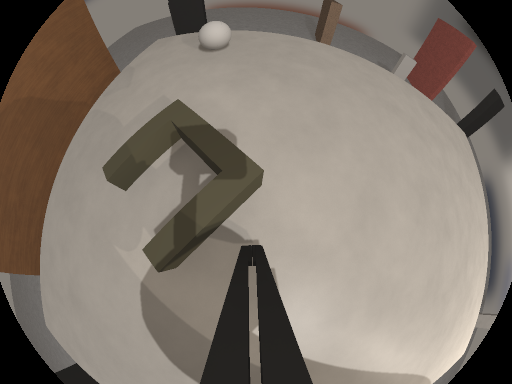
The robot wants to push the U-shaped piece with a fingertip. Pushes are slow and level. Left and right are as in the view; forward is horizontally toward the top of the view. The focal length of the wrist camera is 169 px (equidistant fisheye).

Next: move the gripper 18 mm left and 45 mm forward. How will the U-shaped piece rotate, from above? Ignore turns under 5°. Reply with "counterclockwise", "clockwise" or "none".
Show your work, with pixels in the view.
The push goes from (251, 247) to (229, 189).
In the view, it goes mostly up.
The center of mass is at (179, 165). Projected to the push's height, it's at (183, 170).
The push's line passes right of the center of mass.
Pushing up, right of the center of mass, turns it counterclockwise.
Answer: counterclockwise

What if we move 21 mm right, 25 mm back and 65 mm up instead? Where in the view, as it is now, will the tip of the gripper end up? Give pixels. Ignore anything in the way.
(307, 310)
